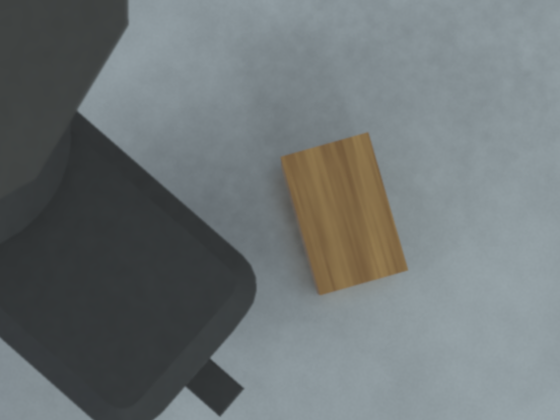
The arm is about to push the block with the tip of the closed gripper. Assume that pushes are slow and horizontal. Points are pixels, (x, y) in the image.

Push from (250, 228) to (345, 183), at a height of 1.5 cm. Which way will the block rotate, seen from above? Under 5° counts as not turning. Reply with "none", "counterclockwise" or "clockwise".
clockwise
